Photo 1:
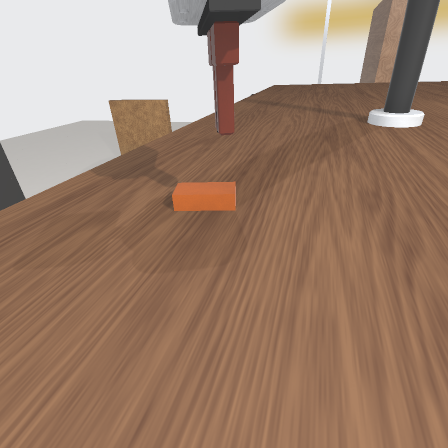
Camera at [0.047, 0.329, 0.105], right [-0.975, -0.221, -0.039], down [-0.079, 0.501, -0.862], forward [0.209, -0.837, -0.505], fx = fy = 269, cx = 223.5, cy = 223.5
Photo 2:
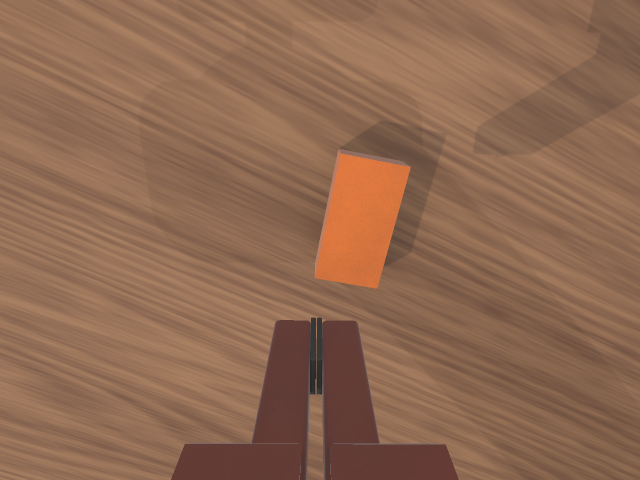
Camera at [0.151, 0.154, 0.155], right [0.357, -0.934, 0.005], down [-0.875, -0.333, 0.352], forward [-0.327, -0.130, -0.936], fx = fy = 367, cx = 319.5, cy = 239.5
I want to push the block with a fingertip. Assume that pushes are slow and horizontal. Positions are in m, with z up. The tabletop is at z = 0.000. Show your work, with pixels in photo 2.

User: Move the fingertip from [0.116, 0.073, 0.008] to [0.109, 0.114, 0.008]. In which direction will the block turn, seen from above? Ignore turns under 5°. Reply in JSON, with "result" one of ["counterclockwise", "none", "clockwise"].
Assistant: Center of mass: [358, 220]
Path: [462, 253] to [369, 236]
Looking along the push, its line passes 0.006 m left of the center of mass.
Pushing on the left turns it clockwise.
Answer: {"result": "clockwise"}
